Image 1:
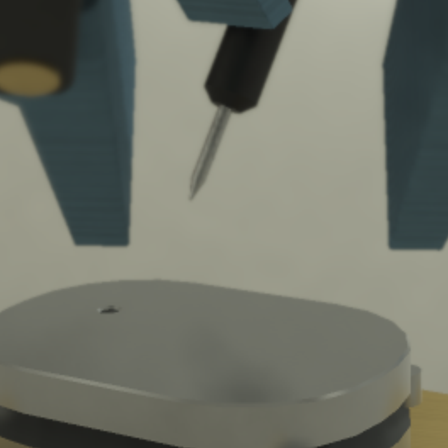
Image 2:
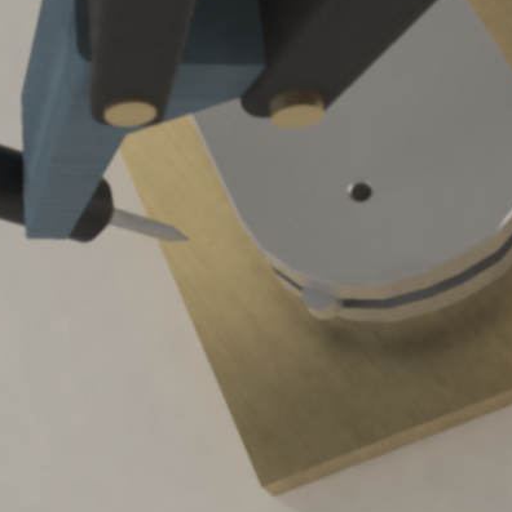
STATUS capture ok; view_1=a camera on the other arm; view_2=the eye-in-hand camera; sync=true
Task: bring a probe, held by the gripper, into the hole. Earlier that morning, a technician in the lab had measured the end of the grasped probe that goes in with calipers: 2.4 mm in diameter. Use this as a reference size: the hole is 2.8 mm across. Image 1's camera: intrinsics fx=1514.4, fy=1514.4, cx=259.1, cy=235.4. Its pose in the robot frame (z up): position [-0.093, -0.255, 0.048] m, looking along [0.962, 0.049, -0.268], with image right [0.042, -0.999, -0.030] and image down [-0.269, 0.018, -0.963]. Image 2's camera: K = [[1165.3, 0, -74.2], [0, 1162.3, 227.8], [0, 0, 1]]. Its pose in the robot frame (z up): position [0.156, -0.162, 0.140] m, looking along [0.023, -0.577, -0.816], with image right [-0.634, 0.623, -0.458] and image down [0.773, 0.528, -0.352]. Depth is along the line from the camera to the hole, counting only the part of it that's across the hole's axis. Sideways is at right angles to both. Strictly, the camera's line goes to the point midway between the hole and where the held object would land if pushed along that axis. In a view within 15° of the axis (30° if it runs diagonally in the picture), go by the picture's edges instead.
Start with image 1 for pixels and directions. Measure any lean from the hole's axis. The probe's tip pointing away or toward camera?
toward

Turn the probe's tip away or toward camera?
away

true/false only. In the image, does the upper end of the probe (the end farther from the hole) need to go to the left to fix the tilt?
true

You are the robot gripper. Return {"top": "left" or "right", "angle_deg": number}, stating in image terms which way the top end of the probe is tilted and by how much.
{"top": "right", "angle_deg": 24}

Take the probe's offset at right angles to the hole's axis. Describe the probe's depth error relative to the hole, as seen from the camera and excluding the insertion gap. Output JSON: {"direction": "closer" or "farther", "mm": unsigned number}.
{"direction": "farther", "mm": 20}

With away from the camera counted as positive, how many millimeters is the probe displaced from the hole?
20 mm
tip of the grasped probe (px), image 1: (190, 200)
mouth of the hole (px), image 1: (109, 309)
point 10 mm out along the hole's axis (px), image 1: (105, 243)
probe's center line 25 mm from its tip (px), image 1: (246, 54)
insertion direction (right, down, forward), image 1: [0.03, 0.96, 0.27]
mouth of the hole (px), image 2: (360, 190)
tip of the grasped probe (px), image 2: (188, 239)
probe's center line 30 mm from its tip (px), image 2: (15, 186)
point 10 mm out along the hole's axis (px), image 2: (349, 162)
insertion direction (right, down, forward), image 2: [0.46, 0.35, 0.82]
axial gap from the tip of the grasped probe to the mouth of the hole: 11 mm
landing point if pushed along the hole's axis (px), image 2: (209, 264)
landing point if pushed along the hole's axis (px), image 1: (193, 266)
